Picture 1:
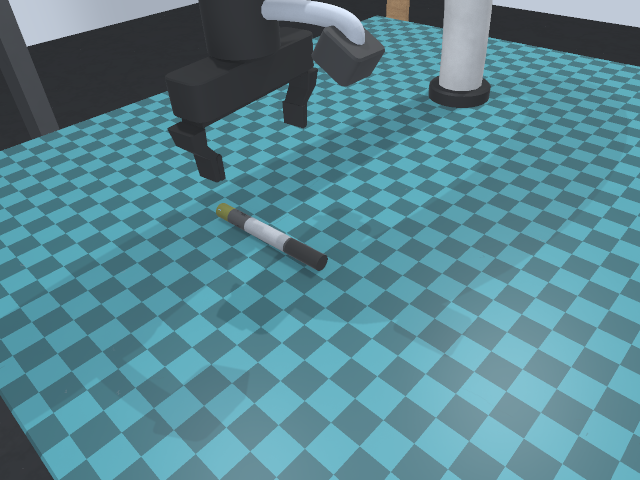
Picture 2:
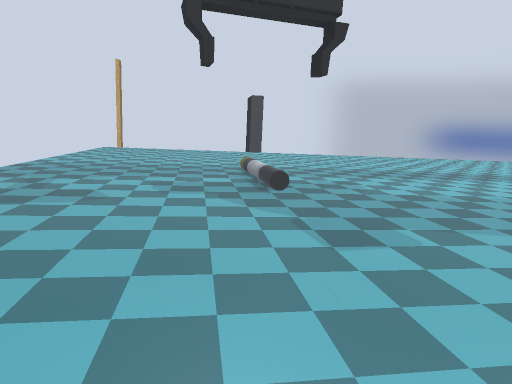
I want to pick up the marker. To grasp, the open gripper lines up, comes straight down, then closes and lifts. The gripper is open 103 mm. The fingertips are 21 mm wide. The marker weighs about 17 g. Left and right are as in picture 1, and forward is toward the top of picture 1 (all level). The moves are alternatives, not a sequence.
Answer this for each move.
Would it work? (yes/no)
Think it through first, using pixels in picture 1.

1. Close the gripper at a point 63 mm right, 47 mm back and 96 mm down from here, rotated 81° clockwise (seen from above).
Open fingertips: [284, 250] and [386, 280]
Their height above the table: 6 mm
Way in: a finger hits the marker at [286, 238].
Answer: no

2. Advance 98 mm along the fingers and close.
Open fingertips: [233, 265] and [300, 211]
Their height above the table: 5 mm
Way in: clear.
The fingers overlap it by 12 mm from their tips.
Width at the pads: 17 mm
Once gripped, the pads press on it head-on.
Weight: about 17 g
Center of mass: [268, 234], 1 mm horizontally from the middle of where it's gripped
The pads can hold that.
Answer: yes

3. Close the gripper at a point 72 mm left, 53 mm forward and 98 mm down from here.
Open fingertips: [170, 233] and [239, 186]
Their height above the table: 4 mm
Way in: clear.
Between the pads: nothing. They close 9 mm to the side of it.
Answer: no
